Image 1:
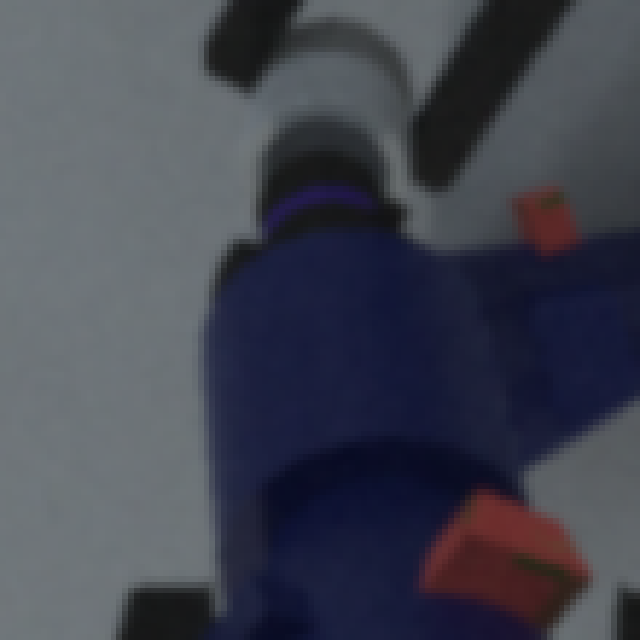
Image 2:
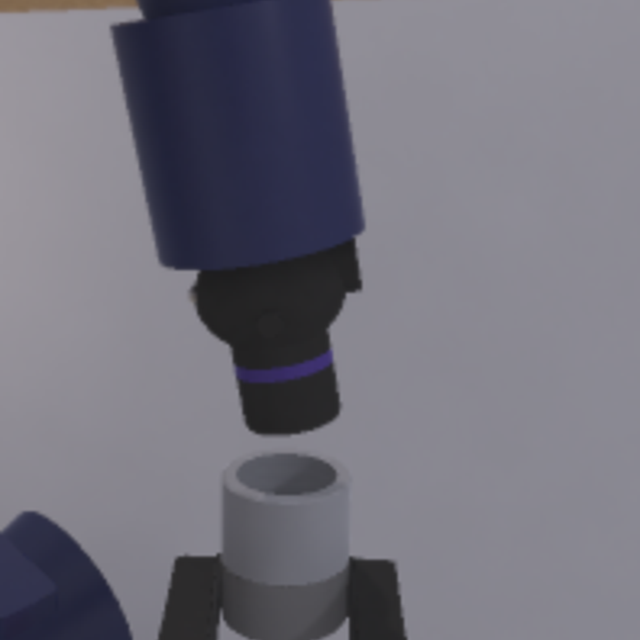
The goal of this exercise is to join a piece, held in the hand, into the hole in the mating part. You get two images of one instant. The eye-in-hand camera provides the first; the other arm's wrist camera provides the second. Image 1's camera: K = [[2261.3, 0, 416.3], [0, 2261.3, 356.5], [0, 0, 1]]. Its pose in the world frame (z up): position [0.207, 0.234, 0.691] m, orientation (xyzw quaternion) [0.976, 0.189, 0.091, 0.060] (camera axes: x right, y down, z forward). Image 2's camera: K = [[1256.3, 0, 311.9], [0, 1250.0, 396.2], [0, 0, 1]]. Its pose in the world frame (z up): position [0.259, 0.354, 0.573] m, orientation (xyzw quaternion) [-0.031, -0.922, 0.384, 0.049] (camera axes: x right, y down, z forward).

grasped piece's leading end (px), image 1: (319, 201)
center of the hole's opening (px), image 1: (323, 177)
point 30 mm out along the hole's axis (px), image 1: (309, 305)
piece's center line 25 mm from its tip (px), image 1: (341, 336)
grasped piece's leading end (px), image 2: (293, 418)
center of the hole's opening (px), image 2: (286, 473)
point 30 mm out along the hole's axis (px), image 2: (289, 282)
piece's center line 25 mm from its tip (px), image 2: (264, 254)
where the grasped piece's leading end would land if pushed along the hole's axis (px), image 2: (292, 478)
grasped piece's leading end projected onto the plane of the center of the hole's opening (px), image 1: (323, 163)

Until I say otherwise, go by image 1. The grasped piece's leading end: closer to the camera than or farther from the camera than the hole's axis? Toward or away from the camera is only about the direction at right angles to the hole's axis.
closer

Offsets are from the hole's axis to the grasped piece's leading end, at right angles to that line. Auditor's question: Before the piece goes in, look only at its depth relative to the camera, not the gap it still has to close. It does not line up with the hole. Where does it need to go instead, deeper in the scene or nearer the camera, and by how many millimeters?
Deeper in the scene, 1.8 mm

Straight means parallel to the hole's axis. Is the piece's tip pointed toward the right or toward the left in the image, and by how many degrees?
Toward the left, 9°

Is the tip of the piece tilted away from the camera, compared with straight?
No
